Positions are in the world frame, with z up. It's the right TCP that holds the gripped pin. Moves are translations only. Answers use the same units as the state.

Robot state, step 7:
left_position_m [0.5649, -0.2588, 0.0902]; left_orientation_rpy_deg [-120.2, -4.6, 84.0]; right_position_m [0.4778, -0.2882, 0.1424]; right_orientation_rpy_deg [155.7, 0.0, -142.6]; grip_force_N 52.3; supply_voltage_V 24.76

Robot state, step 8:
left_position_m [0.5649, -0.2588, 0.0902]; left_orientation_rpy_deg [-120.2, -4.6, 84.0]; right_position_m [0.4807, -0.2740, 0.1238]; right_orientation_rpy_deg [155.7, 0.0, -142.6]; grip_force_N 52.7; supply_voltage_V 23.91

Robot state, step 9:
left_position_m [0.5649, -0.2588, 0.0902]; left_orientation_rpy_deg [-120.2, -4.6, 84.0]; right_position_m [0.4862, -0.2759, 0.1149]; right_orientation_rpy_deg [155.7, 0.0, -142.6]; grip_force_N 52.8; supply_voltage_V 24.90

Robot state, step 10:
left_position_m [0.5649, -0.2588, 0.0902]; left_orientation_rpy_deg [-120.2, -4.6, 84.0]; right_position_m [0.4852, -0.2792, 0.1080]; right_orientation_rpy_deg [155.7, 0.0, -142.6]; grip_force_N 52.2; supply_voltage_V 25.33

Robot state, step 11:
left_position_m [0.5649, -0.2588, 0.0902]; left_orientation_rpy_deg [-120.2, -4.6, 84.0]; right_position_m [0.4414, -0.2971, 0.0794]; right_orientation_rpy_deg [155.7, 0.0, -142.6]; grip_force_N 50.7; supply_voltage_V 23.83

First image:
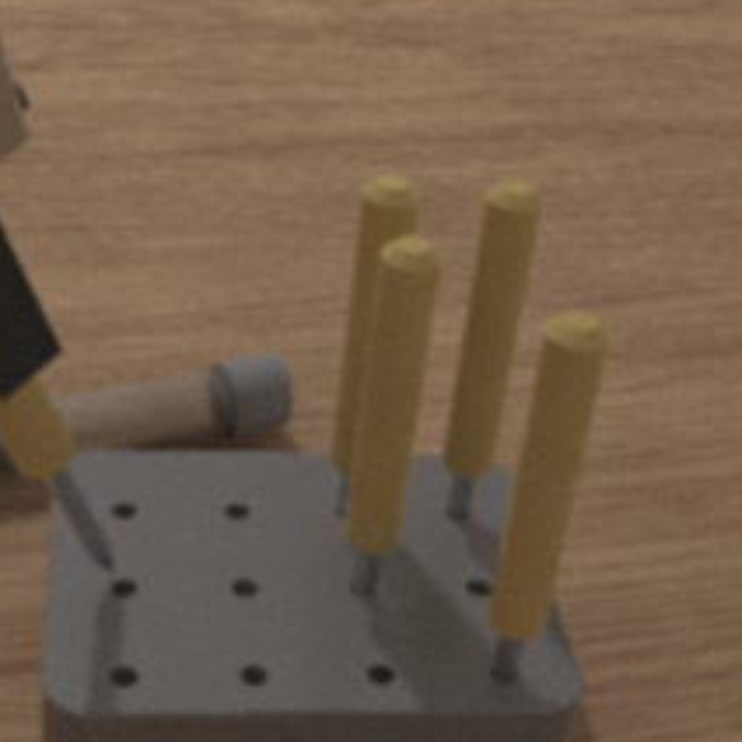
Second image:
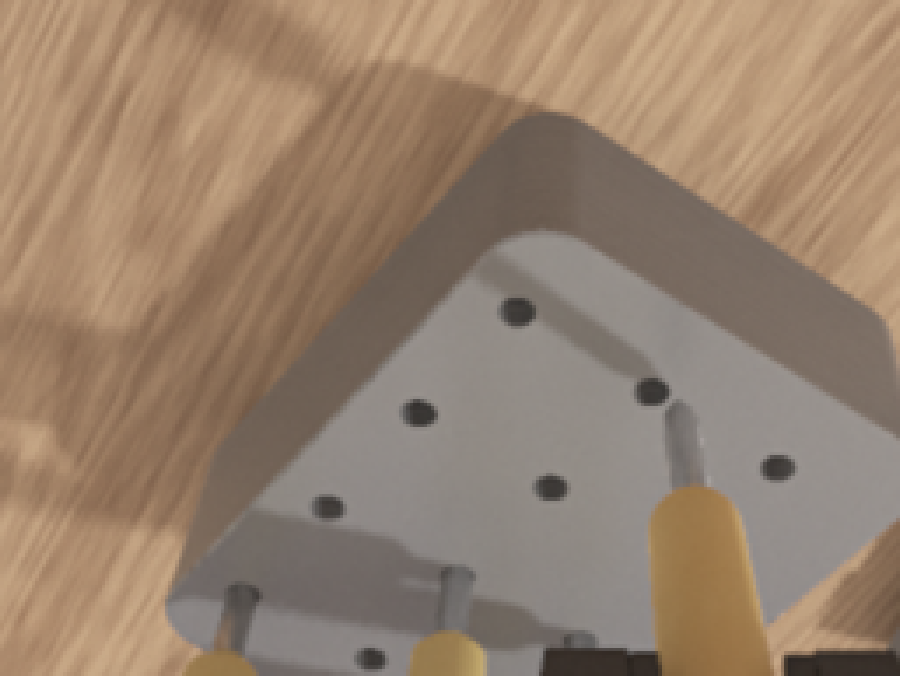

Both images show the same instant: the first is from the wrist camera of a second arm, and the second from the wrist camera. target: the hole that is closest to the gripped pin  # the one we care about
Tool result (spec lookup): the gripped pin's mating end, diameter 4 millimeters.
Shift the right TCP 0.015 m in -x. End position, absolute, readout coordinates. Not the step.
[0.4264, -0.2971, 0.0794]
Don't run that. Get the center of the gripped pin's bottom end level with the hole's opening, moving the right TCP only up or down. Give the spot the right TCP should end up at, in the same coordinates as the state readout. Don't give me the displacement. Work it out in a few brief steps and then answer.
Now at [0.4414, -0.2971, 0.0794]
Move by [0.0000, 0.0000, -0.0012]
x: 0.4414 + 0.0000 = 0.4414
y: -0.2971 + 0.0000 = -0.2971
z: 0.0794 - 0.0012 = 0.0782
So: [0.4414, -0.2971, 0.0782]
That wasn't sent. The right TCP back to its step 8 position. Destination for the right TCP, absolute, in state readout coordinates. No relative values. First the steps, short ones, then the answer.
Now at [0.4414, -0.2971, 0.0794]
Move by [0.0393, 0.0231, 0.0444]
x: 0.4414 + 0.0393 = 0.4807
y: -0.2971 + 0.0231 = -0.2740
z: 0.0794 + 0.0444 = 0.1238
So: [0.4807, -0.2740, 0.1238]
